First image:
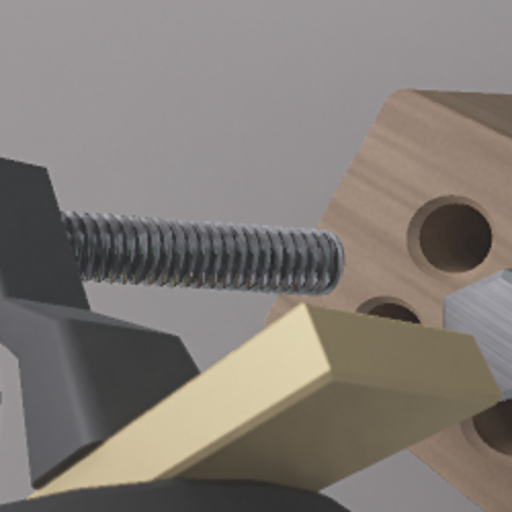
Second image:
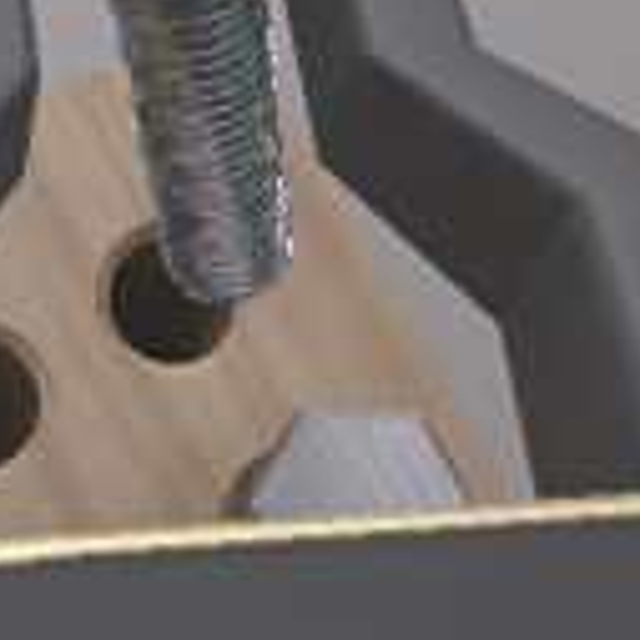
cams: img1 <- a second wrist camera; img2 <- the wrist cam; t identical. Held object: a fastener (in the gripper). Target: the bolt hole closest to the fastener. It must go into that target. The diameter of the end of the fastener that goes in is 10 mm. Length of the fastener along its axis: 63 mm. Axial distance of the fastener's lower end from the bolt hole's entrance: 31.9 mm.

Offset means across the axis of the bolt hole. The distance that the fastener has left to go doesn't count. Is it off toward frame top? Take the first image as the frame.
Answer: No

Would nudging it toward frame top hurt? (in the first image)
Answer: No

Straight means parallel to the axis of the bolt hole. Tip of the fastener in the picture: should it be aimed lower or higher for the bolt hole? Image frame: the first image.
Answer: higher

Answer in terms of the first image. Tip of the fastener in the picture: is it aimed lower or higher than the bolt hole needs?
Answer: lower

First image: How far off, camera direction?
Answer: 0.7 mm too far from the camera.

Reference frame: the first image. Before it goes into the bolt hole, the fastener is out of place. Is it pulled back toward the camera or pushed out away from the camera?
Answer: Pushed out

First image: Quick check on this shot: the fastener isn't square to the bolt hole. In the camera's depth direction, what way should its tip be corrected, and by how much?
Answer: Away from the camera, 19.5°

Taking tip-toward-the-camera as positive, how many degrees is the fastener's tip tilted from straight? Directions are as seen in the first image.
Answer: 19.5 degrees
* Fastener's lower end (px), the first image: (324, 263)
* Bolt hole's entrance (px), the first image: (449, 238)
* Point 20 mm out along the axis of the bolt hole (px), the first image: (376, 245)
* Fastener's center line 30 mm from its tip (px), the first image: (132, 250)
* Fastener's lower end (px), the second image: (227, 248)
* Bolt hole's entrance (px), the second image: (174, 298)
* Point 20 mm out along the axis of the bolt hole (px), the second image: (216, 258)
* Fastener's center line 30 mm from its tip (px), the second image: (194, 43)
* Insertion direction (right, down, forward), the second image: [-0.05, 0.31, 0.95]
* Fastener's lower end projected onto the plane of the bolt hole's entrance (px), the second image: (159, 313)
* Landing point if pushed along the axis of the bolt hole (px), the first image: (446, 250)

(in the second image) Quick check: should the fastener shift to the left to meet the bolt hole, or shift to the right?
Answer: It should shift to the right.

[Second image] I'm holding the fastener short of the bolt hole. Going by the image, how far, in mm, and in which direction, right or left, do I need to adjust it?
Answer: 1.4 mm, right
